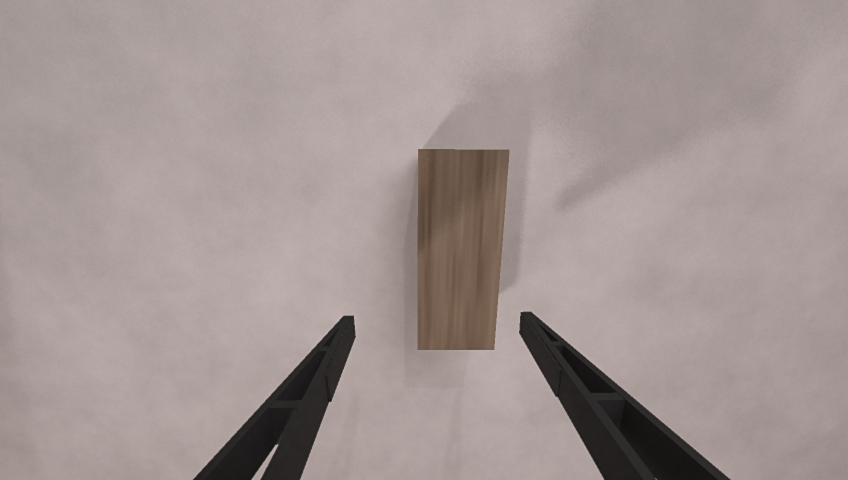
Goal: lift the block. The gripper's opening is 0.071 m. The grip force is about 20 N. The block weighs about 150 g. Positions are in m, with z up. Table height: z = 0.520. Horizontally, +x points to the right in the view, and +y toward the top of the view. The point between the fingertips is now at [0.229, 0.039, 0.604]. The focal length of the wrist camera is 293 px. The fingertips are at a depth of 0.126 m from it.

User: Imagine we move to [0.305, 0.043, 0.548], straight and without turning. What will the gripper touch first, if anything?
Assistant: The block

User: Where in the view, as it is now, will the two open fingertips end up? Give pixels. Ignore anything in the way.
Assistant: [498, 270] and [613, 267]

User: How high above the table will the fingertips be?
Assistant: 0.028 m

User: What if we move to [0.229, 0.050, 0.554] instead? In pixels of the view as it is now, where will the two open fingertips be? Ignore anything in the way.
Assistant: [372, 262] and [493, 260]

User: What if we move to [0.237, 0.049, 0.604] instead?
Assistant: [372, 305] and [540, 301]
